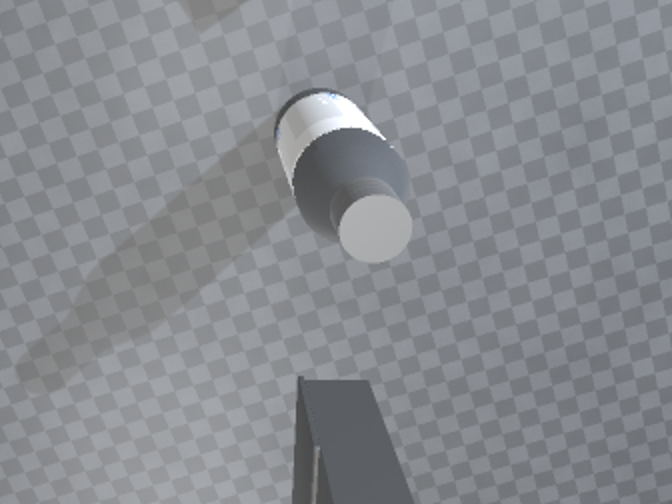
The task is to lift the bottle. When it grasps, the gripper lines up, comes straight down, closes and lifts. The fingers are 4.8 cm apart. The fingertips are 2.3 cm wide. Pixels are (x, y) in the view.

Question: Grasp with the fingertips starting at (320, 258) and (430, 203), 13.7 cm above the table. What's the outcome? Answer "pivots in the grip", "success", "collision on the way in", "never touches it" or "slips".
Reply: success
